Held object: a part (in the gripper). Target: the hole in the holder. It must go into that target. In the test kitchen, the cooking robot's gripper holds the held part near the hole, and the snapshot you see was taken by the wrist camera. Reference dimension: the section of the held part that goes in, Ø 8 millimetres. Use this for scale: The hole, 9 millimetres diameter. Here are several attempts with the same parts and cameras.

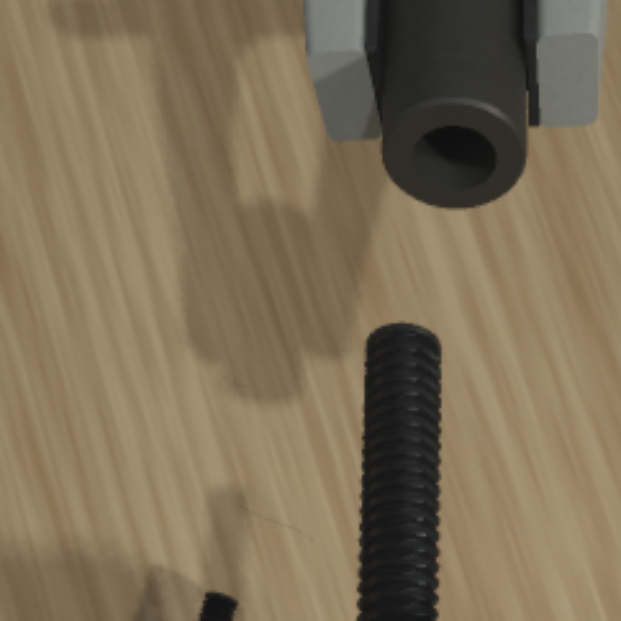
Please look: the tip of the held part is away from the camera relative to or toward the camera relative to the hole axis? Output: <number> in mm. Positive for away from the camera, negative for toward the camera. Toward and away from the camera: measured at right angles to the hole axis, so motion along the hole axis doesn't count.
0.5
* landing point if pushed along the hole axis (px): (407, 161)

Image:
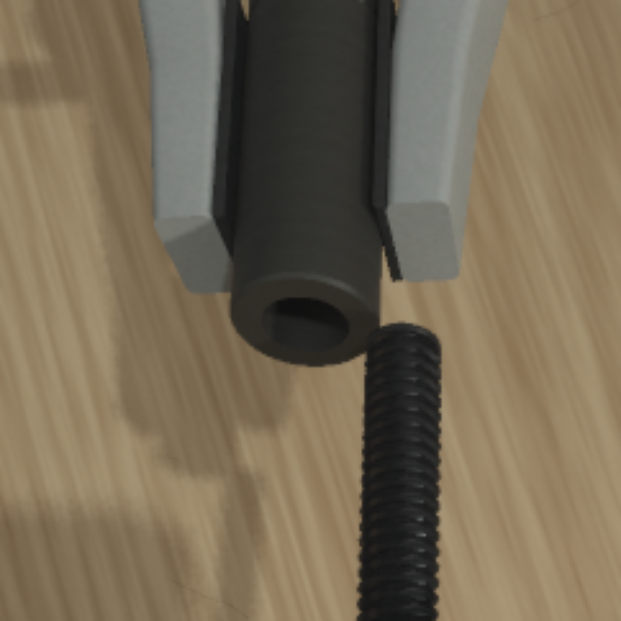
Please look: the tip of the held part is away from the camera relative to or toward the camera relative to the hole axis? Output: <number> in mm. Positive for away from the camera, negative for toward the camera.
-2.7
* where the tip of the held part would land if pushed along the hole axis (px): (404, 317)

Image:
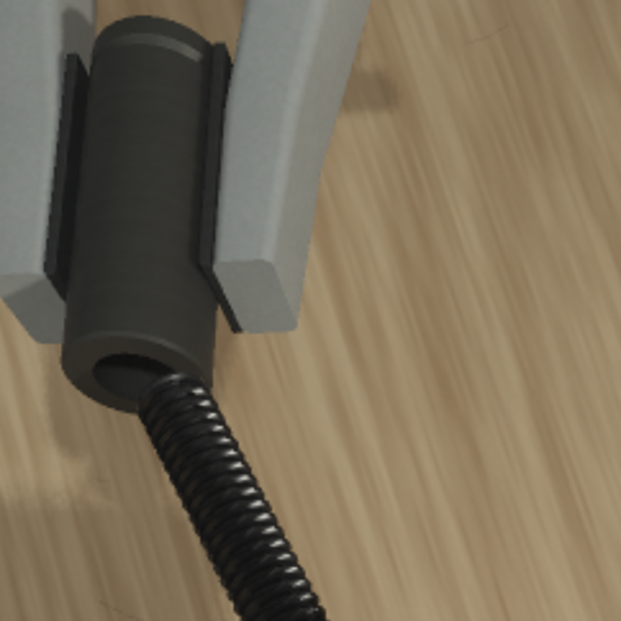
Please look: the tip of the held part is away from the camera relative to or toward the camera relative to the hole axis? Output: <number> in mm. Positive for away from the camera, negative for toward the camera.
-3.7
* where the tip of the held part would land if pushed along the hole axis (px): (173, 365)

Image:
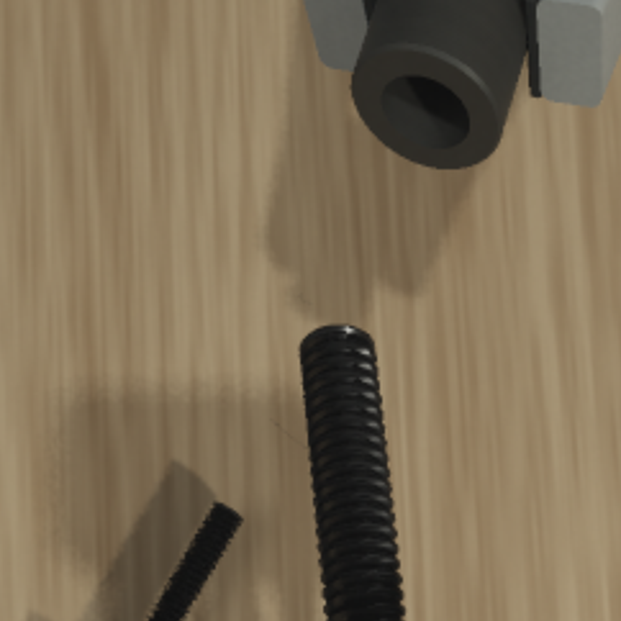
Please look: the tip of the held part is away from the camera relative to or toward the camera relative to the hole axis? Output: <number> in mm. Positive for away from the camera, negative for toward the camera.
8.9
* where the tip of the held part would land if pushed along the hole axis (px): (394, 165)

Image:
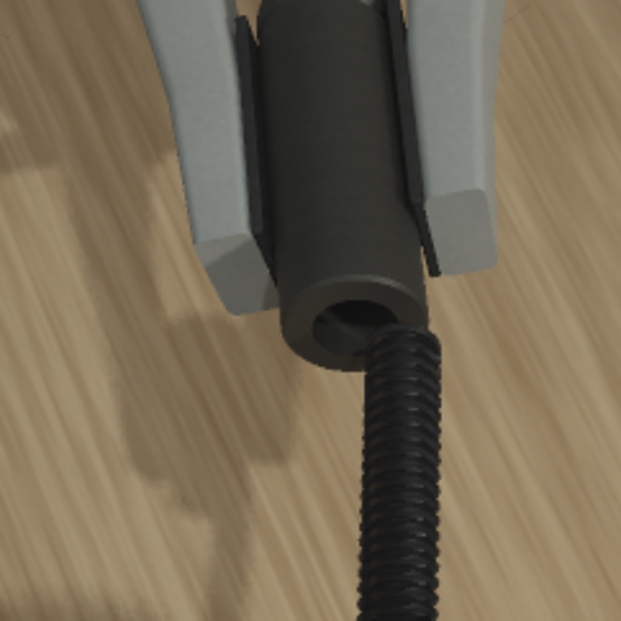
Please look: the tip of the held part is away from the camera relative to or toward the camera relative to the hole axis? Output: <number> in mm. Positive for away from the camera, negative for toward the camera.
-1.5
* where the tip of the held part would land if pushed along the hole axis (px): (400, 315)

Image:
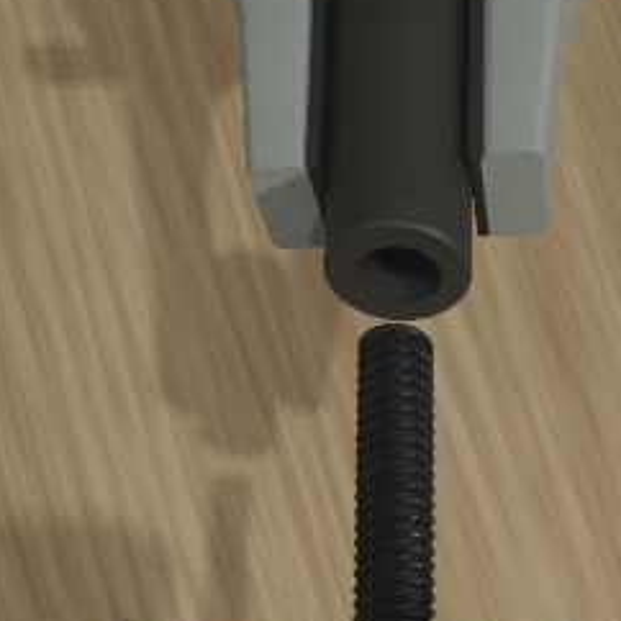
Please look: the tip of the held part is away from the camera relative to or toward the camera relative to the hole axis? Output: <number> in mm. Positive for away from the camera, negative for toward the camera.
-0.4
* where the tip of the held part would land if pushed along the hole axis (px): (397, 274)
